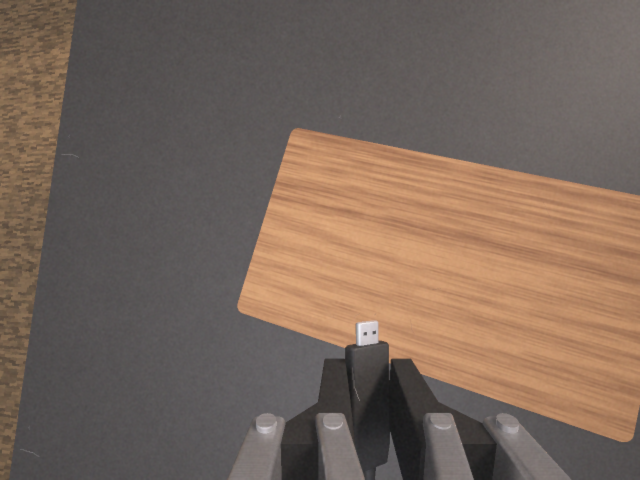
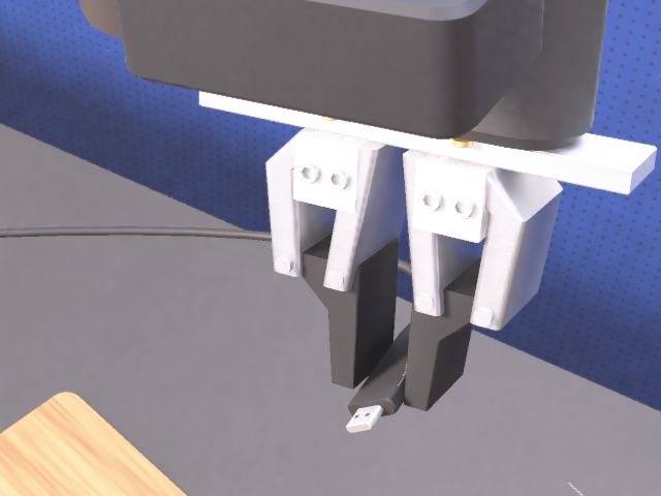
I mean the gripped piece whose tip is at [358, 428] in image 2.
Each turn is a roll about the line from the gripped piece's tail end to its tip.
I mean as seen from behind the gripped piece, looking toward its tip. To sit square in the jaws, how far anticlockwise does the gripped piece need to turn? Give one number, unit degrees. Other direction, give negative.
30
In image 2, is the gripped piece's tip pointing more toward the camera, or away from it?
Toward
